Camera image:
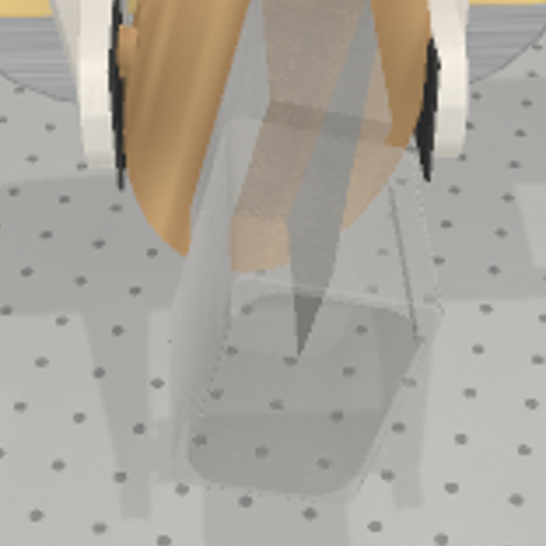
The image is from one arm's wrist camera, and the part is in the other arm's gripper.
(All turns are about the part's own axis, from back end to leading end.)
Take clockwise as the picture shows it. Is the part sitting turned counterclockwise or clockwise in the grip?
clockwise
